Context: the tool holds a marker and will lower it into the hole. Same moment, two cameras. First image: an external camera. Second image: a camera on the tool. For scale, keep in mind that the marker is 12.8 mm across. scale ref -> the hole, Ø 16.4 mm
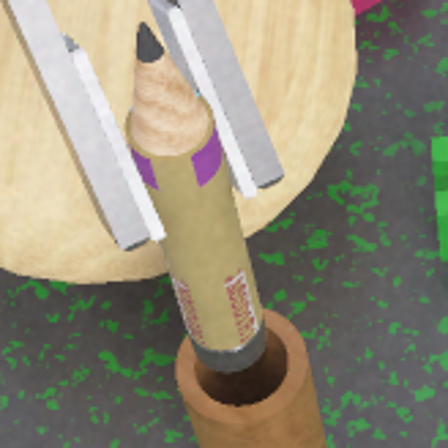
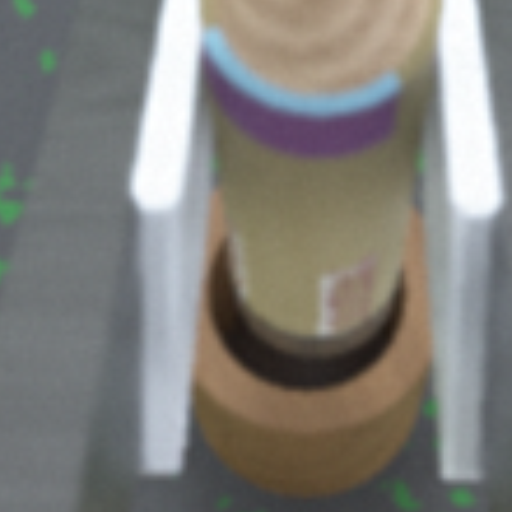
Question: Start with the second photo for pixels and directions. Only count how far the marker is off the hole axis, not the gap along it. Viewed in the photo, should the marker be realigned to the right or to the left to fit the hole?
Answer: Left
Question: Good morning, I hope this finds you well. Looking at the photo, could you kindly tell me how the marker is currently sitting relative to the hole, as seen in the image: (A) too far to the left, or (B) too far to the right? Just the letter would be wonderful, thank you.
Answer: B
